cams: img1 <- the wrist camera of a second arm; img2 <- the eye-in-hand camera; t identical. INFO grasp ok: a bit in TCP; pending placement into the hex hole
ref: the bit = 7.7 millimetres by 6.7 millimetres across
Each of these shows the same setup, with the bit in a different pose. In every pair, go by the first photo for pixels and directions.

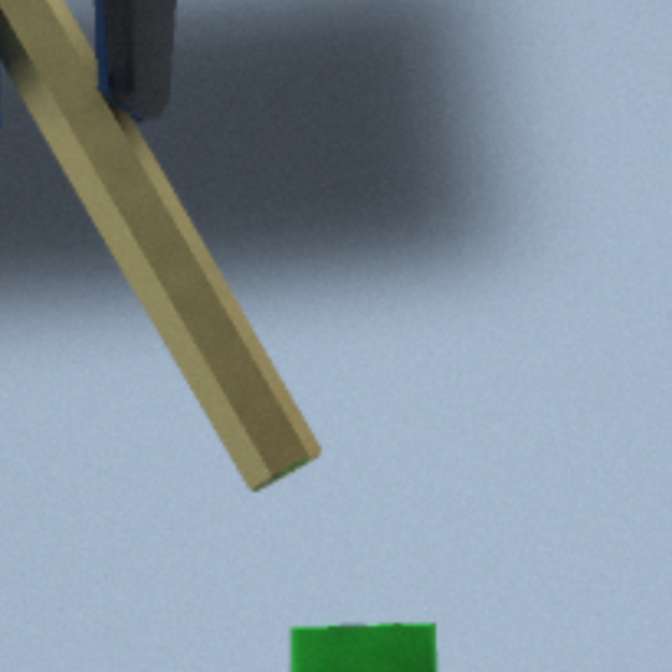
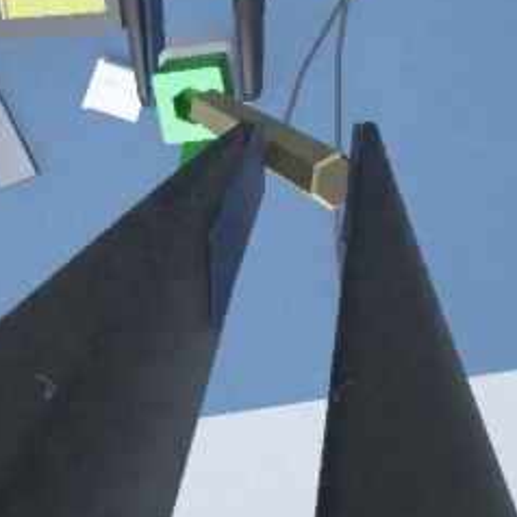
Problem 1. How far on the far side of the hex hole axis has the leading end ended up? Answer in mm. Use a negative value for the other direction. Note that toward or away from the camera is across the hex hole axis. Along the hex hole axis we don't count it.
-4
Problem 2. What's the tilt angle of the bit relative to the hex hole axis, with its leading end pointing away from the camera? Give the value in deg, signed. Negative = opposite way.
4
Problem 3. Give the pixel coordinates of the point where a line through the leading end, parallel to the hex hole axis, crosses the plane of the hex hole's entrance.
(292,627)

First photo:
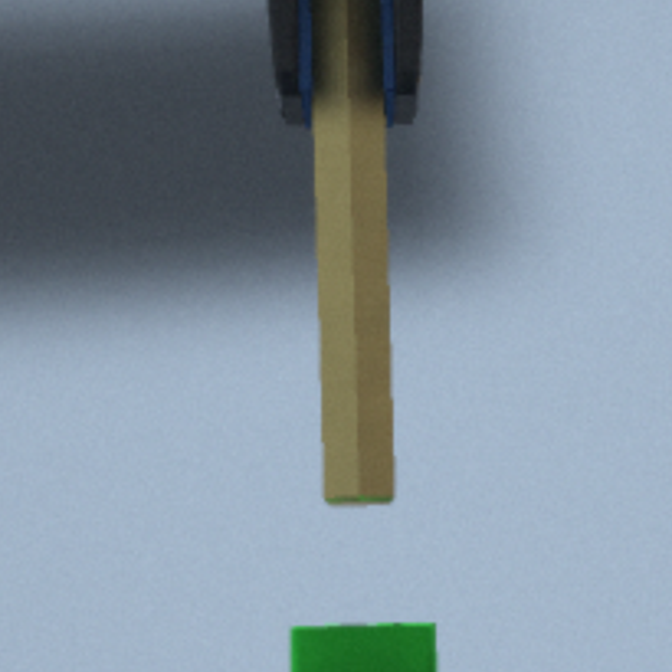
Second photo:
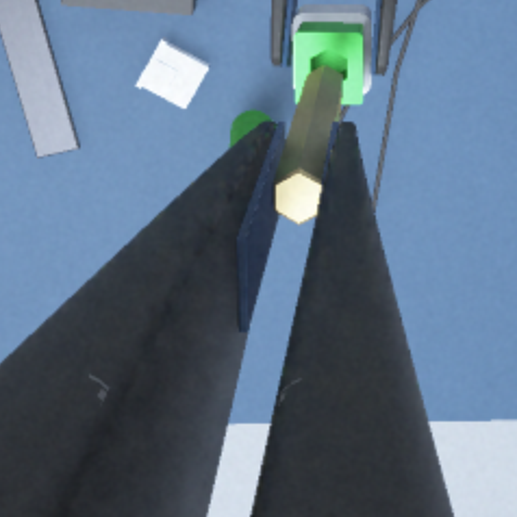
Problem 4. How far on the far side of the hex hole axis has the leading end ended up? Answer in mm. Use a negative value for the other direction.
0
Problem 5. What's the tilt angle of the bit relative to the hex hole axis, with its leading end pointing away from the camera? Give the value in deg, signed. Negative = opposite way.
0
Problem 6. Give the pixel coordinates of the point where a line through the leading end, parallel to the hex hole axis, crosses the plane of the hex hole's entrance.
(363,624)

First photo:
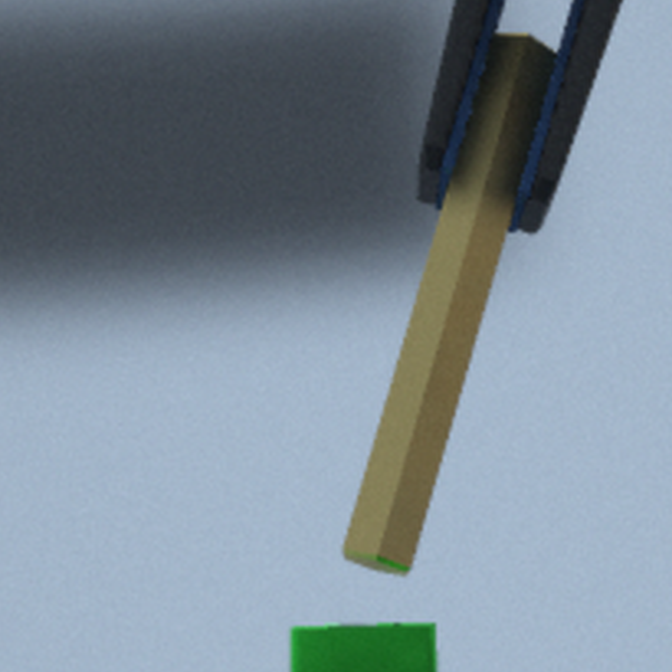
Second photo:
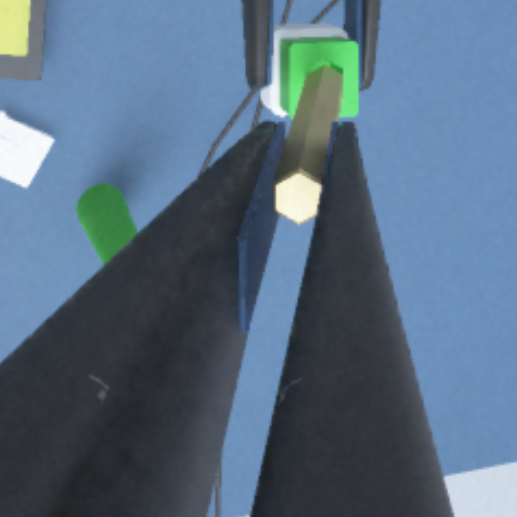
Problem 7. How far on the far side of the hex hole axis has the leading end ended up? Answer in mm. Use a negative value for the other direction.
0
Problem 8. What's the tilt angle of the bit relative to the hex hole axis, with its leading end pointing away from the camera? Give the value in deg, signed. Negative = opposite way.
-7
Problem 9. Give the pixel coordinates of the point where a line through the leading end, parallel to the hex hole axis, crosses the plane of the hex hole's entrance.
(376,624)

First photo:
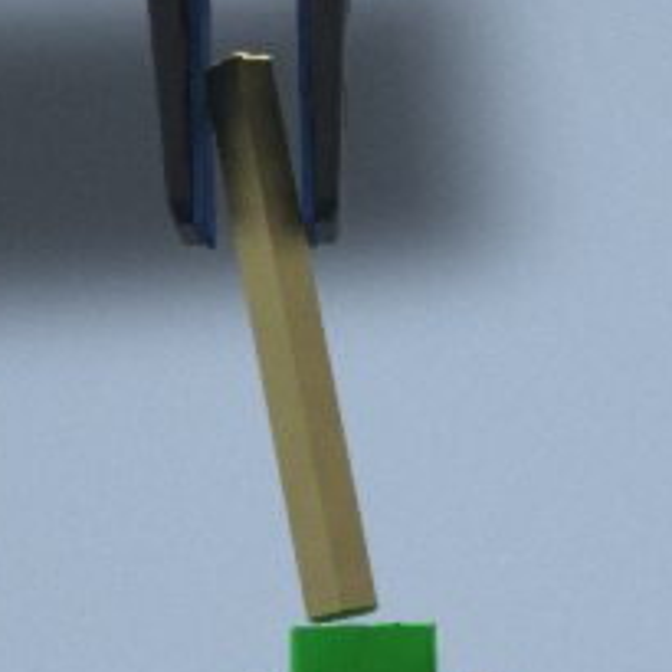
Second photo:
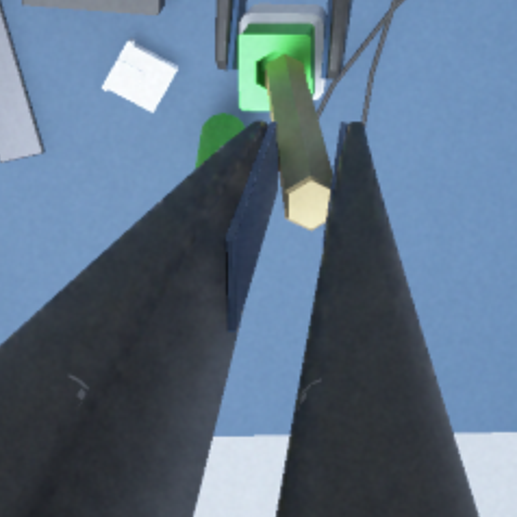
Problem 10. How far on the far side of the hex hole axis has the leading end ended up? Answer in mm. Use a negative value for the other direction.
0
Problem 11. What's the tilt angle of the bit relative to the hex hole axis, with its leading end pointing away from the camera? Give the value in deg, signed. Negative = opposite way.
-4
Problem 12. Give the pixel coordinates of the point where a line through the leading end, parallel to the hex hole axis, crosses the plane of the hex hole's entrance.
(344,625)

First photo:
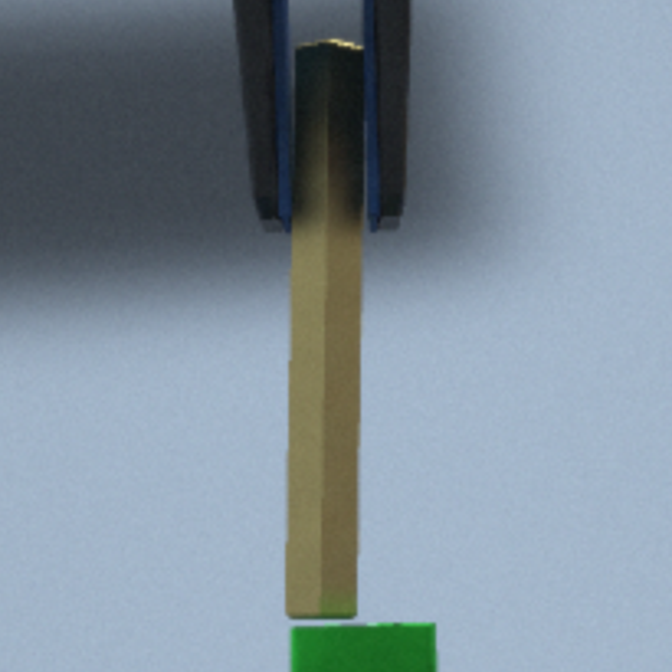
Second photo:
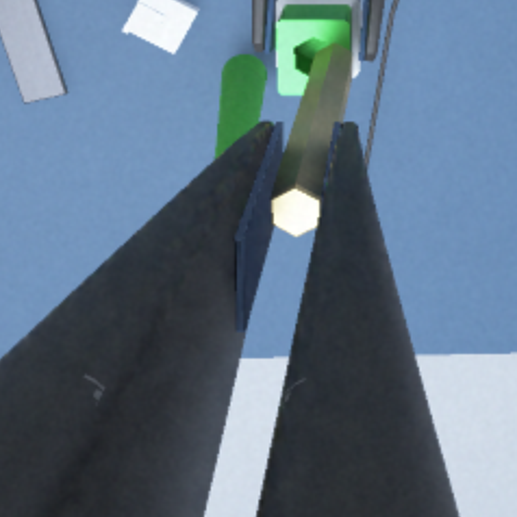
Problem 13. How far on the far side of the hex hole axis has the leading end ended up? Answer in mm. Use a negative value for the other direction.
0
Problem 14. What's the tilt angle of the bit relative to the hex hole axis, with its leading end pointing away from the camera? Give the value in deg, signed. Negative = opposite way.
-1
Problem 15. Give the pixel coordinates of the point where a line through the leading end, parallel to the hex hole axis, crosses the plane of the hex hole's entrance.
(321,626)
